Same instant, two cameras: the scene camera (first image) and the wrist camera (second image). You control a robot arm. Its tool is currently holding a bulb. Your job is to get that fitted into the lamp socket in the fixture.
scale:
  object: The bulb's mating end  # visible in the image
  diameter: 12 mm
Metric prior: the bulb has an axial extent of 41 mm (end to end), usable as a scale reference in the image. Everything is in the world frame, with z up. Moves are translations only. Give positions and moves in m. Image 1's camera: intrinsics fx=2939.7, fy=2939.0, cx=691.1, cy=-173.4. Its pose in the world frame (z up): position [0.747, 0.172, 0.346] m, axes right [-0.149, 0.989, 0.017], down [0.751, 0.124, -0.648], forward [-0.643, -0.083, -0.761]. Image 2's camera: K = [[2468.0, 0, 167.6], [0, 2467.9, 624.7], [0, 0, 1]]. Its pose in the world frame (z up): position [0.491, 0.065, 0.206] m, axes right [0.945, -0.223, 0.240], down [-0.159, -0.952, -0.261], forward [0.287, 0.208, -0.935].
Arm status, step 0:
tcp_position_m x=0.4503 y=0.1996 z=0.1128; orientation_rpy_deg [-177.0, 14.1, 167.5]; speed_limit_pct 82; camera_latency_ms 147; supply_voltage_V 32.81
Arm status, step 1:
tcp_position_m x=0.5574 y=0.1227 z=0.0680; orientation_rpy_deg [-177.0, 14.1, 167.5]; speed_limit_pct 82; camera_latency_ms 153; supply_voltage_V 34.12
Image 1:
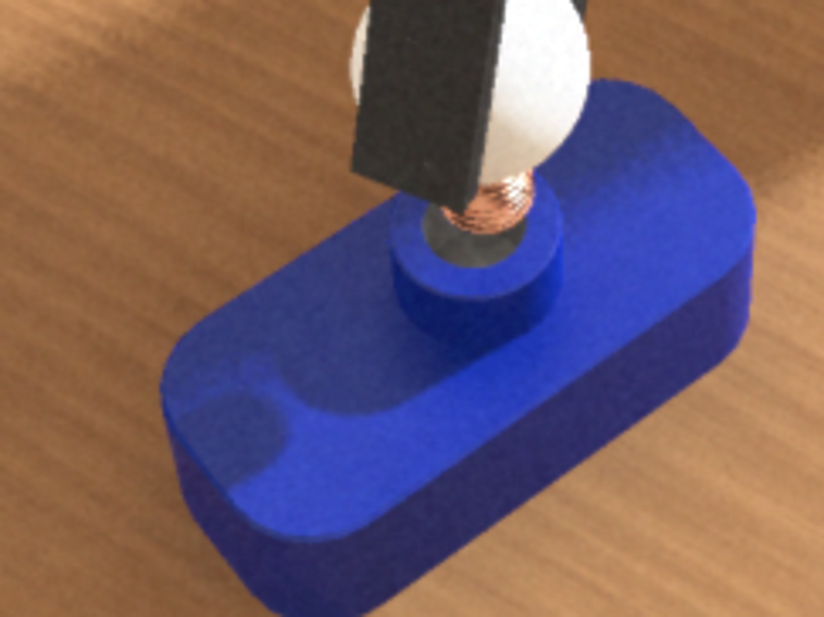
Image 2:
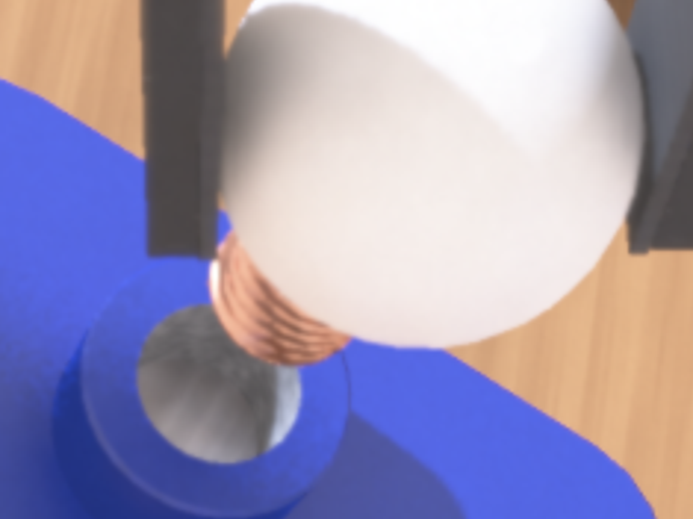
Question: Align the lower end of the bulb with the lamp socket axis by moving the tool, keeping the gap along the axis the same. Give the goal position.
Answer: x=0.5548 y=0.1203 z=0.0680
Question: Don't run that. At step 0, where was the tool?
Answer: x=0.4503 y=0.1996 z=0.1128
